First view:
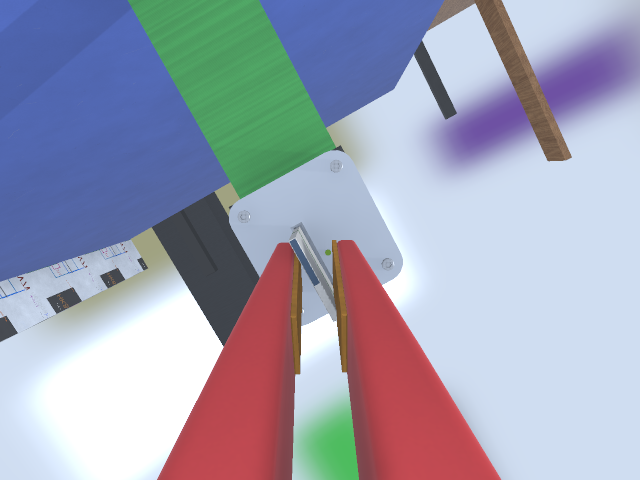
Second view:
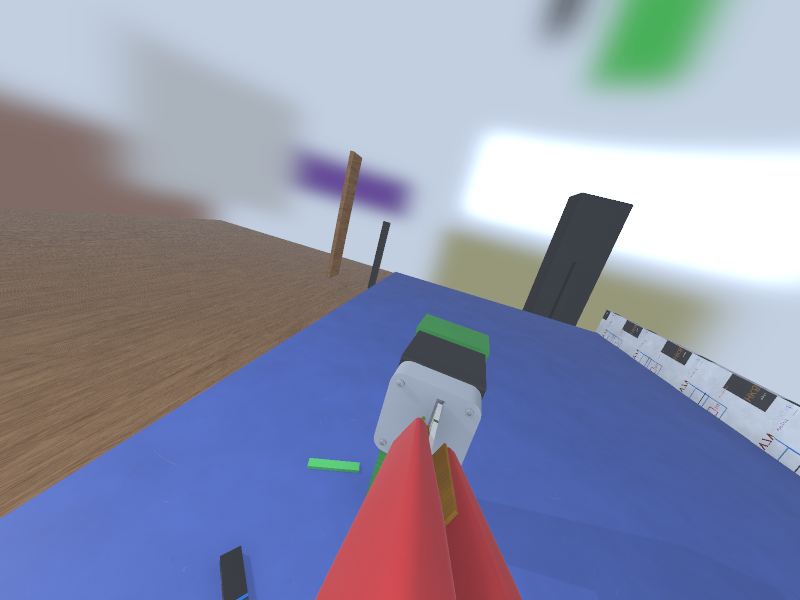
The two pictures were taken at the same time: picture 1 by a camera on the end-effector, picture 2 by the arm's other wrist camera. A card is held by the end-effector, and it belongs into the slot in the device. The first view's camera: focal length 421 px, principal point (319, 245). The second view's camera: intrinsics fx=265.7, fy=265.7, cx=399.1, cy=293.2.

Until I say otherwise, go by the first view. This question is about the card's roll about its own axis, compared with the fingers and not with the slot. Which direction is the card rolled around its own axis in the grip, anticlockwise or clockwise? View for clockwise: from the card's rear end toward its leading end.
Anticlockwise

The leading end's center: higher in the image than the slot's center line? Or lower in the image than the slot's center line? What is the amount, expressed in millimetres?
0 mm

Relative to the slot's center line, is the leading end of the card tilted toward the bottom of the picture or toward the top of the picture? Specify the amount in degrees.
0°
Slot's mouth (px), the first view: (315, 259)
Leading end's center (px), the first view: (314, 259)
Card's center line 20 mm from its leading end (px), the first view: (314, 271)
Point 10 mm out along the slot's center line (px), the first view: (315, 264)
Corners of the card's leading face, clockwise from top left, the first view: (294, 229), (299, 226), (334, 289), (328, 292)
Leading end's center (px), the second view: (433, 423)
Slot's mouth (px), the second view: (433, 422)
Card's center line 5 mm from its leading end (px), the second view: (431, 429)
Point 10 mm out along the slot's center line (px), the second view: (429, 436)
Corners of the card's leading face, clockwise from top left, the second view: (438, 401), (442, 403), (428, 443), (424, 441)
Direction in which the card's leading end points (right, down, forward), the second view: [0.29, -0.19, 0.94]
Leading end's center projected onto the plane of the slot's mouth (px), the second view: (433, 422)
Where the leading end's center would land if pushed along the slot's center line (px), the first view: (314, 259)

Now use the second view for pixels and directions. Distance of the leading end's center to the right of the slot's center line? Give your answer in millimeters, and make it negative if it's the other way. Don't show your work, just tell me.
0

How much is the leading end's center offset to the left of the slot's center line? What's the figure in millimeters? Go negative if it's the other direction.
0
